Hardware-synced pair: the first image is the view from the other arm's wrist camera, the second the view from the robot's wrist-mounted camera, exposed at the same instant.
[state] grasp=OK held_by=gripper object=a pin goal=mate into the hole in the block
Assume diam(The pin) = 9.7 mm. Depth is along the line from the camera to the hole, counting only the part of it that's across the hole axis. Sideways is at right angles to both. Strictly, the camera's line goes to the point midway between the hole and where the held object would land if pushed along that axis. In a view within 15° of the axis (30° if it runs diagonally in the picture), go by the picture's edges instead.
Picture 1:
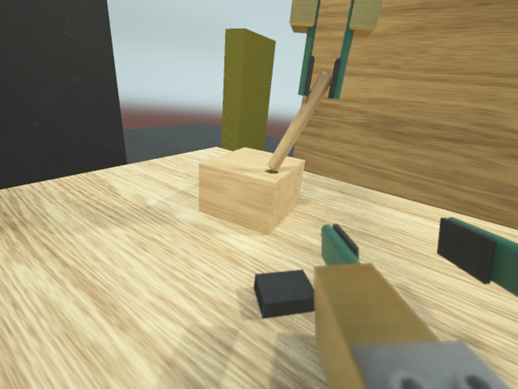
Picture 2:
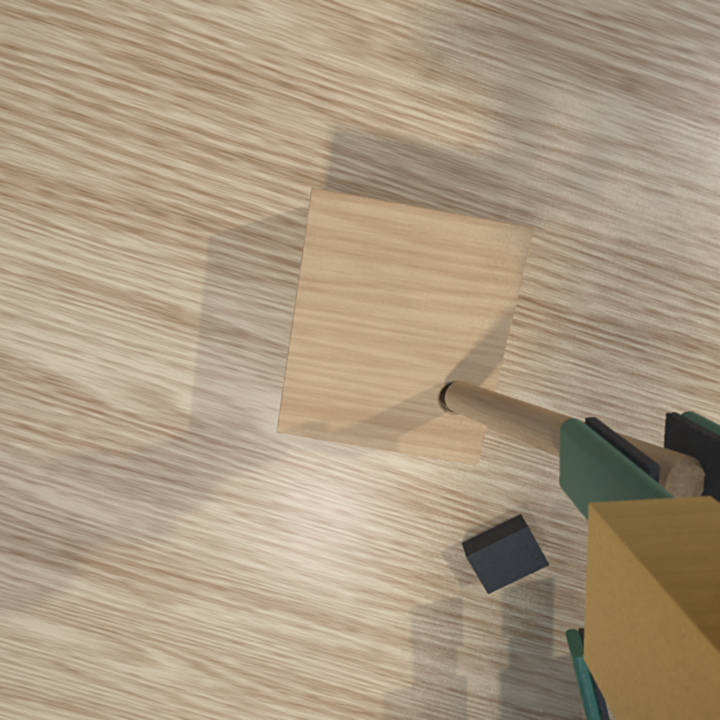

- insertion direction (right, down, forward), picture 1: [-0.10, 0.91, 0.40]
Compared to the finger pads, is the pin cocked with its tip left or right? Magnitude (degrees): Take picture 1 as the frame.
left, 23°
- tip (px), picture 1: (272, 167)
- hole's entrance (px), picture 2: (455, 398)
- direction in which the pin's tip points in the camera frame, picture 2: [-0.37, -0.15, 0.92]
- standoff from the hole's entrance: 3 mm
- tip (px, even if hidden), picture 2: (456, 395)
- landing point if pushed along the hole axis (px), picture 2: (455, 393)
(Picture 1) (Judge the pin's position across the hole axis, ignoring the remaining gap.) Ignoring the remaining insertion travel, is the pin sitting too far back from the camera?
Yes.
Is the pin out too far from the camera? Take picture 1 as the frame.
Yes
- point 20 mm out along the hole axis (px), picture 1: (274, 146)
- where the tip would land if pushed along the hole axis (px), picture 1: (271, 170)
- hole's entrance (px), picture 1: (271, 171)
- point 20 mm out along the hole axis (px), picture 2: (467, 419)
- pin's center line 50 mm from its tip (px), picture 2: (581, 443)
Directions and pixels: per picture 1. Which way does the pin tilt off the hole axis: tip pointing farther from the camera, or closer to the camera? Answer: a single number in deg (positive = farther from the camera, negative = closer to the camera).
+1
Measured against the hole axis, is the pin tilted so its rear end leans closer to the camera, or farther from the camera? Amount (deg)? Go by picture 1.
closer, 1°
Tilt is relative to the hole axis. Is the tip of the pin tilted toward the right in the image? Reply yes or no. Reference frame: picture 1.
no
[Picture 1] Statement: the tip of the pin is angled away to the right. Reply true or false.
false
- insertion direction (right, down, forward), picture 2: [0.01, -0.22, 0.98]
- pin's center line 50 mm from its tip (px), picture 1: (307, 108)
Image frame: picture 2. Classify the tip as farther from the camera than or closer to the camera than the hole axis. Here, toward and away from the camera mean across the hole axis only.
closer
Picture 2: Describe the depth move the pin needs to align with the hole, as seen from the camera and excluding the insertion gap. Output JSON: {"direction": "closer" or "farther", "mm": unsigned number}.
{"direction": "farther", "mm": 1}
